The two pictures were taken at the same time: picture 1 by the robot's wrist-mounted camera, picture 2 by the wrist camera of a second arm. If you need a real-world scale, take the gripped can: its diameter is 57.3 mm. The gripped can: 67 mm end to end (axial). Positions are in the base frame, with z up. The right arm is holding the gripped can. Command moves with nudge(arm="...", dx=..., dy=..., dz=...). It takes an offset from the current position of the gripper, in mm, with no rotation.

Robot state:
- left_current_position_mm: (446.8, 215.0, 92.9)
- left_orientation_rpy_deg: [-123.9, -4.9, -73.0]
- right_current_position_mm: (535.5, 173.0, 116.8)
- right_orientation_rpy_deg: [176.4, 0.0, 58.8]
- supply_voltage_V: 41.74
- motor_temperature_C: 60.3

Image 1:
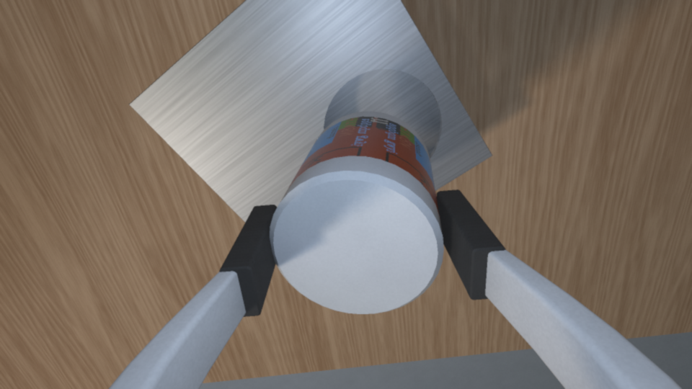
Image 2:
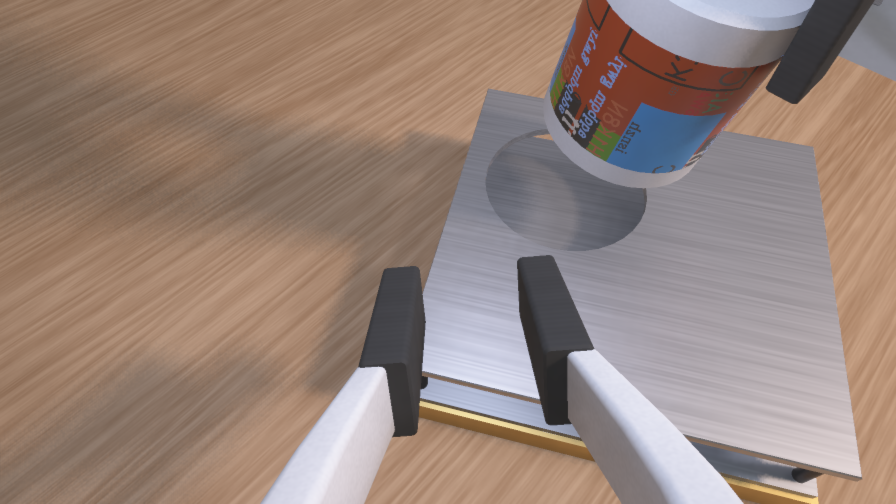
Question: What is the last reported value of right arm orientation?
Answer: [176.4, 0.0, 58.8]
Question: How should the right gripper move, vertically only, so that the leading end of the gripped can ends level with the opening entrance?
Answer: nudge(arm="right", dx=0.0, dy=0.0, dz=-33.6)
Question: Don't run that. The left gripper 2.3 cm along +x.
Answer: nudge(arm="left", dx=23.0, dy=0.0, dz=0.0)
